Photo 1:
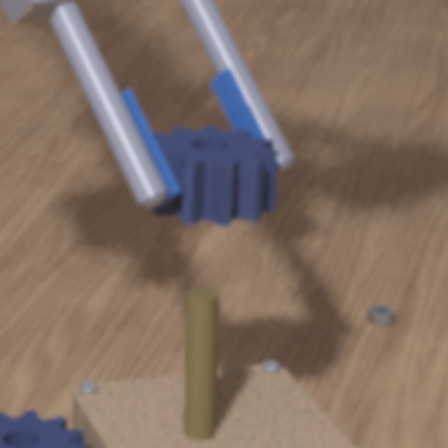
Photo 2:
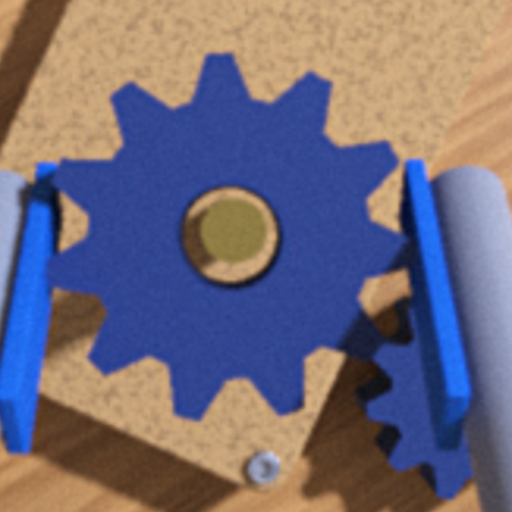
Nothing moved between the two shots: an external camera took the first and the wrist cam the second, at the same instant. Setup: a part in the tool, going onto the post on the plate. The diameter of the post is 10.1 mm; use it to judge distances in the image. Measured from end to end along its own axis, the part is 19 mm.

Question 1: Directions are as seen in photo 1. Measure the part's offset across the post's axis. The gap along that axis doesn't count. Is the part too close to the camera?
No.
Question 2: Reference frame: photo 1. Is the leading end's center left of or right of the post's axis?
Right
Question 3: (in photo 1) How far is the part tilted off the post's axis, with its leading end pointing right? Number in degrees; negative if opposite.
-1
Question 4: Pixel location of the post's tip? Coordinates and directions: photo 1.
(202, 293)
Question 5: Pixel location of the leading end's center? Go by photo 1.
(207, 203)
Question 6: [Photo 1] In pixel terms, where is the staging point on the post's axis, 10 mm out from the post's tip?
(203, 264)
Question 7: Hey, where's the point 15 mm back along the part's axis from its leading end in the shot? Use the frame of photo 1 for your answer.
(210, 158)
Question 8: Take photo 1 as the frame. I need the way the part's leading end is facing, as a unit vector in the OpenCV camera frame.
[-0.01, 0.97, 0.25]
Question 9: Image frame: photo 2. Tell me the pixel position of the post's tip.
(233, 230)
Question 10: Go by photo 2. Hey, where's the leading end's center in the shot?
(229, 234)
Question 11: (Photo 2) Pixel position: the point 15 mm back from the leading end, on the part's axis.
(229, 237)
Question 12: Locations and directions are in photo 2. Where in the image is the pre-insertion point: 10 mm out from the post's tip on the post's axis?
(235, 232)
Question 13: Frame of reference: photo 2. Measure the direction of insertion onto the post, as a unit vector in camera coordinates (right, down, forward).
[-0.02, 0.00, 1.00]
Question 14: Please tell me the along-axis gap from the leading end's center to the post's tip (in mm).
30.2 mm
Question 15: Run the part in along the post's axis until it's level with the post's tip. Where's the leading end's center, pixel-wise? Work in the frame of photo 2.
(225, 229)
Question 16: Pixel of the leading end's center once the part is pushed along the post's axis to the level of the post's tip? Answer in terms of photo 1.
(205, 293)
